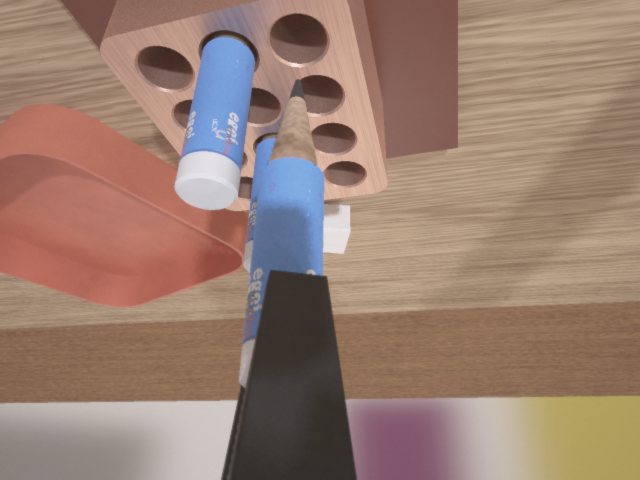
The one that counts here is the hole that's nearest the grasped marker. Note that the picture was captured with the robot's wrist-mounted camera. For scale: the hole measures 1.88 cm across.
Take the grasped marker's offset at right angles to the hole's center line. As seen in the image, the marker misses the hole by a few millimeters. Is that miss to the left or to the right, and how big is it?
To the right, 0.7 mm
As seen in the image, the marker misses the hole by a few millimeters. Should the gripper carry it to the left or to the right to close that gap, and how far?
To the left, 0.7 mm
